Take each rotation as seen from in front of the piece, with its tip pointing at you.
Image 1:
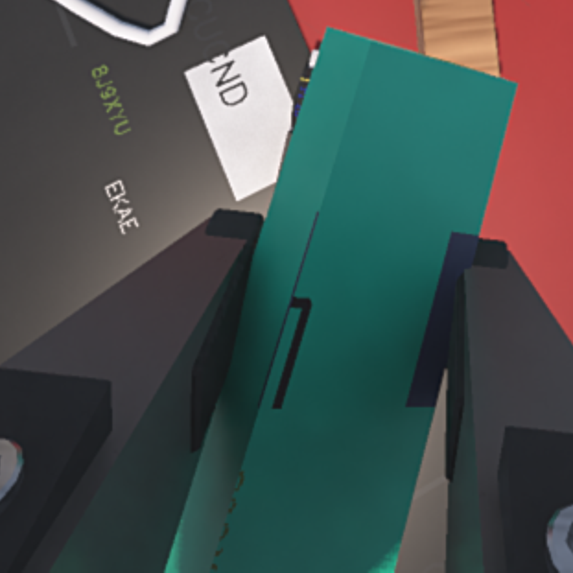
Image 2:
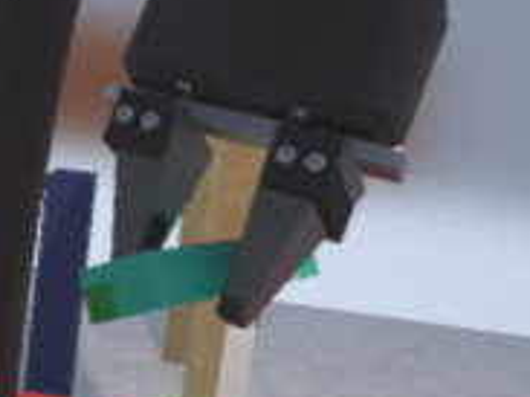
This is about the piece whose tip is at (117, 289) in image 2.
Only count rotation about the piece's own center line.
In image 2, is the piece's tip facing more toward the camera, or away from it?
toward

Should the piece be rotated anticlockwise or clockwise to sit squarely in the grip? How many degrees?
30° clockwise

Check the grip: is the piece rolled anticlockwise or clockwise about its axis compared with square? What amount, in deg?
30° anticlockwise
